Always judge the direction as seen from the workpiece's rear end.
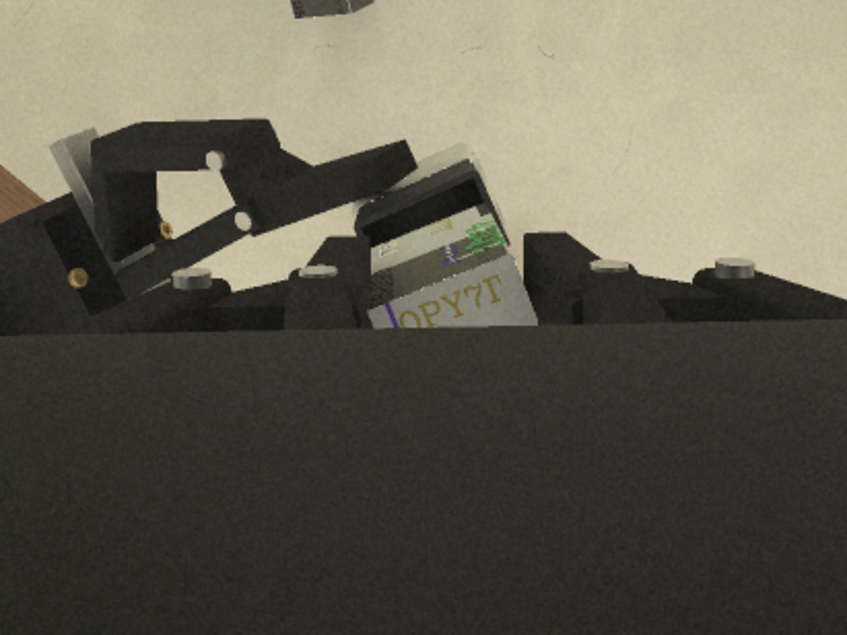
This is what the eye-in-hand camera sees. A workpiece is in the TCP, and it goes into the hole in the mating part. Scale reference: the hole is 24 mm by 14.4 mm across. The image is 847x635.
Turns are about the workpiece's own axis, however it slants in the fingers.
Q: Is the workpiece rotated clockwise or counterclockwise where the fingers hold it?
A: Counterclockwise

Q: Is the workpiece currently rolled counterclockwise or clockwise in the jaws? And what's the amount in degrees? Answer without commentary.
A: Counterclockwise, 21°

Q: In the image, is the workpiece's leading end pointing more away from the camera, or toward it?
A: Away
